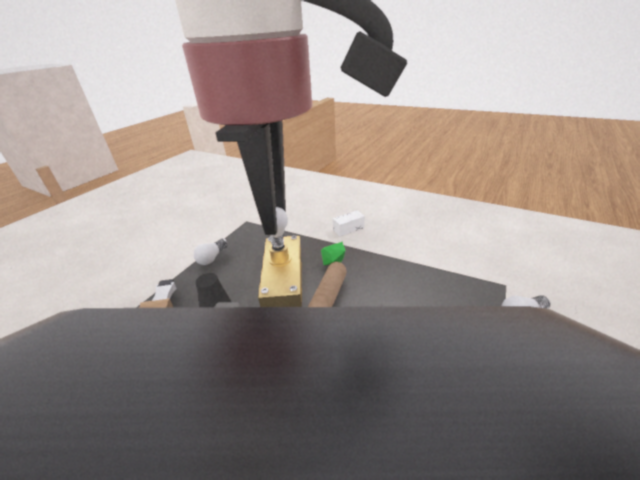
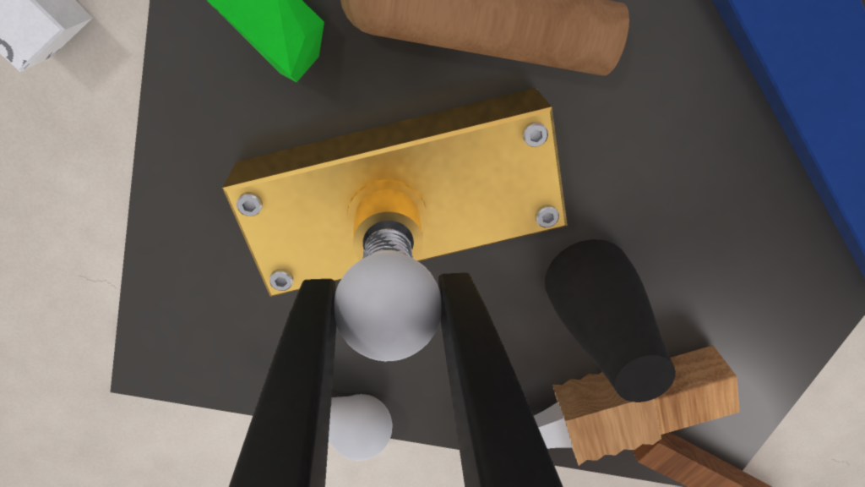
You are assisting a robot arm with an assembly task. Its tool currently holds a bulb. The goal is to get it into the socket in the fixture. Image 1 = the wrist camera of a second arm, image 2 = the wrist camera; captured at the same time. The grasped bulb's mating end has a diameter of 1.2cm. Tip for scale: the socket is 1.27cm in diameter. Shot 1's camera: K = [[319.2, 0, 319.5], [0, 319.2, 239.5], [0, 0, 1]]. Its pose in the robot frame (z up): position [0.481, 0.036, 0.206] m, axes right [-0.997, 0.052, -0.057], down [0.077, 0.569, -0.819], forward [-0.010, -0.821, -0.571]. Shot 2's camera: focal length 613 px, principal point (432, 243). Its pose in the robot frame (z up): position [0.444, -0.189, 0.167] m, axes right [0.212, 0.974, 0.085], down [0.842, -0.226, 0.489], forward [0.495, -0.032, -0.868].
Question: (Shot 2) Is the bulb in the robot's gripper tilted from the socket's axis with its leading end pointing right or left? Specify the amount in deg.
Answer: Right, 0.9°

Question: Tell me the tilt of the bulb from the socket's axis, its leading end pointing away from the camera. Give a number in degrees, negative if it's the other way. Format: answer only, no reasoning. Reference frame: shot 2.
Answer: +3.0

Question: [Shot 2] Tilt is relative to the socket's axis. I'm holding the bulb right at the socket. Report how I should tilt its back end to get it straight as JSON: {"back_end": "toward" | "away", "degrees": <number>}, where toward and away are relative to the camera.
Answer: {"back_end": "away", "degrees": 3.0}
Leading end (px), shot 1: (277, 244)
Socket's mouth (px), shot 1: (278, 246)
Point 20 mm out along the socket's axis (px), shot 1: (275, 228)
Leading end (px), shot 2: (387, 249)
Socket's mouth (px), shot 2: (388, 243)
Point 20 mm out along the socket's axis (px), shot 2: (390, 287)
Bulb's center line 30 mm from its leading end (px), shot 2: (388, 317)
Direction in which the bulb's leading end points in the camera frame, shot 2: [-0.07, -0.44, 0.89]
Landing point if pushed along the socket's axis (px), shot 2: (387, 243)
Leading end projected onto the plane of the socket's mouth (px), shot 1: (278, 246)
